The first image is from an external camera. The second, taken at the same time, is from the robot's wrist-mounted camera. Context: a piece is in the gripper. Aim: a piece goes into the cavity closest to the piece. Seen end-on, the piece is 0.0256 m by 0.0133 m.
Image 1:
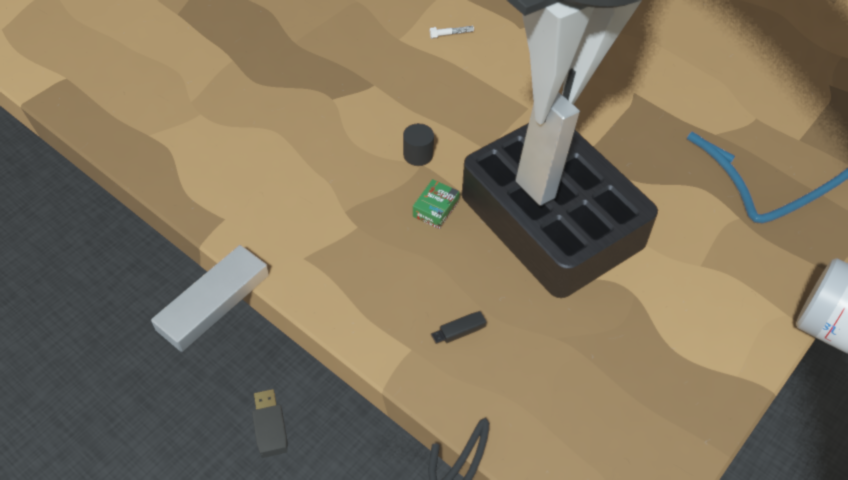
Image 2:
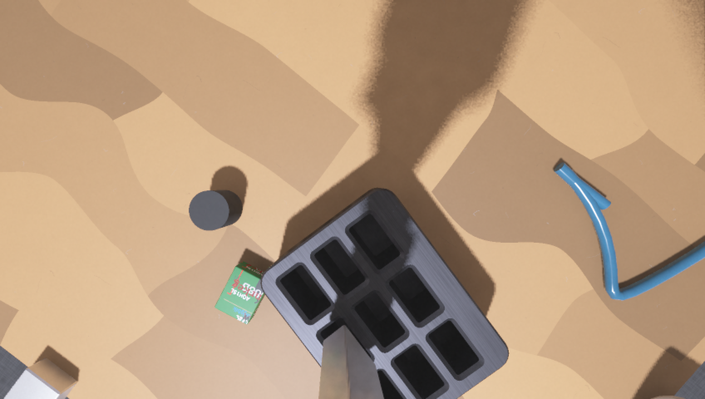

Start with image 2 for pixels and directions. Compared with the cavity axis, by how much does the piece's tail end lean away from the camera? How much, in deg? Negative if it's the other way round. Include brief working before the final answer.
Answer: If it were straight, the piece would be seen about 28° from end-on
It's seen about 24° from end-on
Its tail end leans 28 - 24 = 4° nearer to the camera, so its tip points further from the camera
Answer: -4
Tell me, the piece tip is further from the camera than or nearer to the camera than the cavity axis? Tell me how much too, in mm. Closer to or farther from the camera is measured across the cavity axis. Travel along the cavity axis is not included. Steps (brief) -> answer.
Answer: Image 2: tip at (349, 353), cavity at (345, 346)
Image 1: tip at (535, 189), cavity at (530, 200)
Let g be the gap along the axis, d the offset away from image 2's camera, and s the offset to the right in image 2
s ≈ 2.2 mm
In image 2 it looks 2.6 mm out along the axis: 0.45 g + 0.89 d - 0.01 s = 2.6
In image 1 it looks 7.7 mm out along the axis: 0.63 g - 0.77 d + 0.09 s = 7.7
Solving: g = 9.6 mm, d = -1.9 mm
Answer: nearer, 1.9 mm
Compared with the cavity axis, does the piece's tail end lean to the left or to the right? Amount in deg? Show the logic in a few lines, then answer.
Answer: Tip at (349, 353)
30 mm back along its center line: (352, 387)
If it were straight, that would be at (347, 391)
The difference has a component of 4.7 px to the right
At about 2.53 px/mm, that's 4.7 / 2.53 = 1.9 mm
Its tail end leans asin(1.9 / 30) = 4° that way, so its tip points to the left
Answer: right, 4°
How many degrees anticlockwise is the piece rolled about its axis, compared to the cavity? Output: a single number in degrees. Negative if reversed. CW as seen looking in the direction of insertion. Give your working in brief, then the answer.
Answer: Across its tip, its midline runs from (339, 360) to (358, 345)
Matched to the cavity, that would run from (339, 360) to (358, 345)
So it's rolled about 0°
Answer: 0
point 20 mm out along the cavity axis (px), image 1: (533, 181)
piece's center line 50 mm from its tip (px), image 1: (549, 134)
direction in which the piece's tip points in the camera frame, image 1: [-0.08, 0.63, 0.77]
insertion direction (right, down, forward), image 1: [-0.01, 0.59, 0.81]
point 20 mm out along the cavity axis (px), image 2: (343, 368)
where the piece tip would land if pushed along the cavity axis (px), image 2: (349, 343)
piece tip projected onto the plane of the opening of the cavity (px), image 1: (533, 198)
